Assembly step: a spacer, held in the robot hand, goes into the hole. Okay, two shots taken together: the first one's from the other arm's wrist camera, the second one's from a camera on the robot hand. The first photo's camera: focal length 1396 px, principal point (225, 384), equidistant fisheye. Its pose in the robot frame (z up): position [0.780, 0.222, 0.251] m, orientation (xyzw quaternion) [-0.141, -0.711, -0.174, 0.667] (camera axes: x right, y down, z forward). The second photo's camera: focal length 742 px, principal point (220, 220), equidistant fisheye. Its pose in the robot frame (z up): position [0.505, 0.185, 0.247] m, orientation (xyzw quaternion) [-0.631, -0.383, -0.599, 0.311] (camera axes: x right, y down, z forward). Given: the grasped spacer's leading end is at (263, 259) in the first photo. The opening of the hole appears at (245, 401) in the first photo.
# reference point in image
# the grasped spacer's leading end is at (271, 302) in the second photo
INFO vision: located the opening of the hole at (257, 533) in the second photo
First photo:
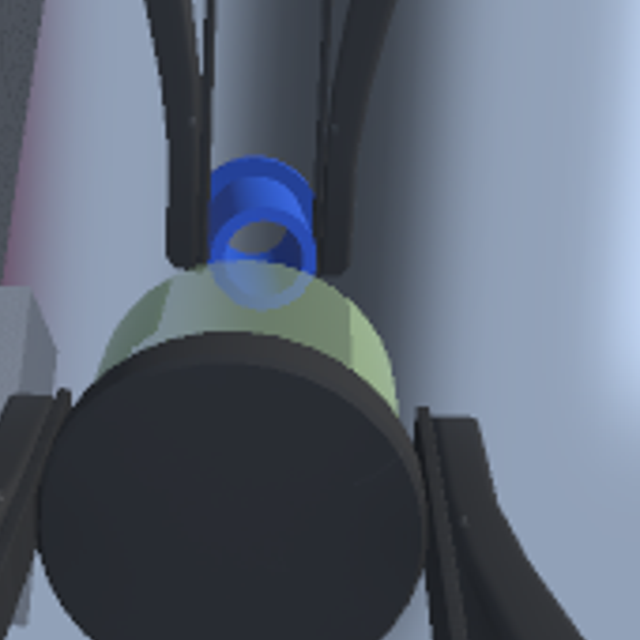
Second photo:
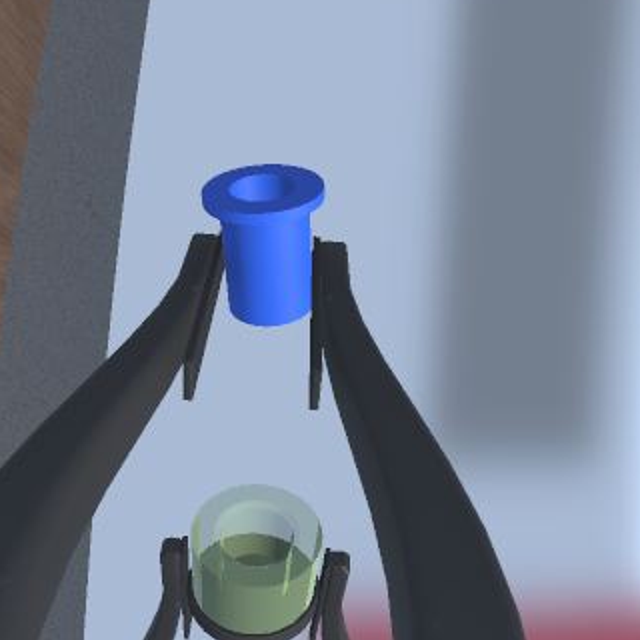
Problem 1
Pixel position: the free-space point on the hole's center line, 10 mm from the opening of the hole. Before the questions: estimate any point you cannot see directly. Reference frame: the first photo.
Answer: (249, 363)
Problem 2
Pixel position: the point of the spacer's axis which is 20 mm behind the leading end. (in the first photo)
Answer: (254, 224)
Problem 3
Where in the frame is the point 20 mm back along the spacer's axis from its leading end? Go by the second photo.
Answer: (264, 204)
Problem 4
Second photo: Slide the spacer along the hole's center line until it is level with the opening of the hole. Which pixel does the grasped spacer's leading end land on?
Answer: (258, 514)
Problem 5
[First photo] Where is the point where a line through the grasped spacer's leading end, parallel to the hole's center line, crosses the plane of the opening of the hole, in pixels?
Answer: (242, 451)
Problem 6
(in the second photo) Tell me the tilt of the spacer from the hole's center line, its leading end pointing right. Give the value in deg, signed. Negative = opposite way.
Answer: 6
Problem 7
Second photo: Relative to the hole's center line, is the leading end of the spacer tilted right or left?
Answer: right
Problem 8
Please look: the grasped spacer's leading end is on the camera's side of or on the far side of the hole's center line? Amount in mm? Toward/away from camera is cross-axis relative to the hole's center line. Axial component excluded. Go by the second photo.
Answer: far side, 5.7 mm
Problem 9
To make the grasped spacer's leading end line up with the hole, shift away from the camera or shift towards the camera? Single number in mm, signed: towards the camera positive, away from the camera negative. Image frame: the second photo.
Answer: 5.7
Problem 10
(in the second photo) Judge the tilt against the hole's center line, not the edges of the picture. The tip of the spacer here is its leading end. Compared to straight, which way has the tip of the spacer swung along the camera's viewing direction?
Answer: Toward the camera
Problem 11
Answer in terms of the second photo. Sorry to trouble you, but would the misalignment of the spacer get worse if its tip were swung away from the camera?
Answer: No
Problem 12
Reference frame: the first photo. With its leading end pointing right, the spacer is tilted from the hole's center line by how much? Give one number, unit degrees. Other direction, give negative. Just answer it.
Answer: 6
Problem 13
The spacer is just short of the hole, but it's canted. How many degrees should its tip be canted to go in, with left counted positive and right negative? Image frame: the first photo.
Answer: +6°
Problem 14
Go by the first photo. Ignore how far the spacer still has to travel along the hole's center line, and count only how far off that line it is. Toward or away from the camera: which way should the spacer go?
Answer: Toward the camera
